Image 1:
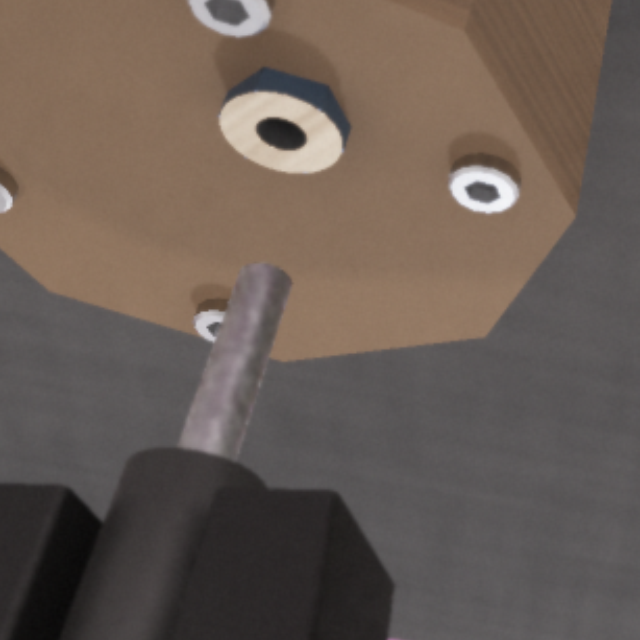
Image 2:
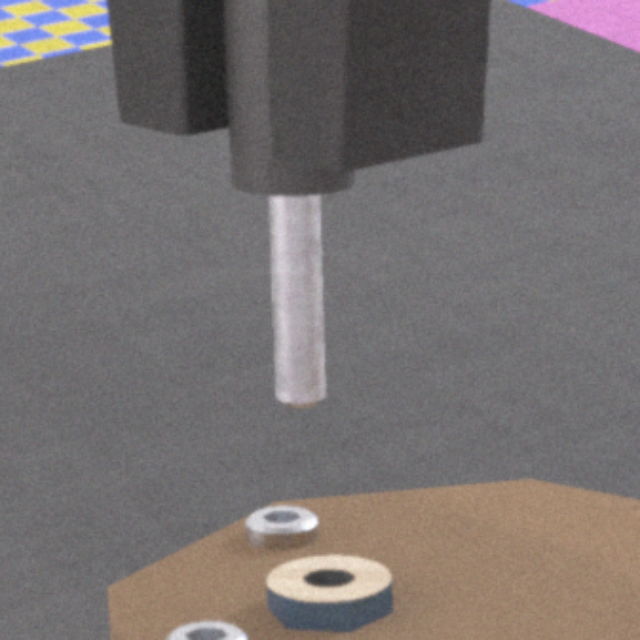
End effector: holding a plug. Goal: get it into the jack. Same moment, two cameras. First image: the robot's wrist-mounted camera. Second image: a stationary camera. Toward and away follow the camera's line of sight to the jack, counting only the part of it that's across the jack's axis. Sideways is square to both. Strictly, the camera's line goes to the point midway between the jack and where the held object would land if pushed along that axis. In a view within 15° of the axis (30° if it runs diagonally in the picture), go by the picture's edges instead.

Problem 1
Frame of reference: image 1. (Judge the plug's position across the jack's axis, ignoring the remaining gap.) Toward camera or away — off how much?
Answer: 1.3 mm toward the camera.

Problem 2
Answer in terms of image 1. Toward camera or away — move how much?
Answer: 1.3 mm away from the camera.

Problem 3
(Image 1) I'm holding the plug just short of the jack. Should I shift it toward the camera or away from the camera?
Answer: I should shift it away from the camera.

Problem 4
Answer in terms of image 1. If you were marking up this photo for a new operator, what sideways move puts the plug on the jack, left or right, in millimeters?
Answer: Left, 2.4 mm

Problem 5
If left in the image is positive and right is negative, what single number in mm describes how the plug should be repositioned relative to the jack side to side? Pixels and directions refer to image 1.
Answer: +2.4 mm

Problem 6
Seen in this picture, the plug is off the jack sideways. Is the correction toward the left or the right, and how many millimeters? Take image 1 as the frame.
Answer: Toward the left, 2.4 mm
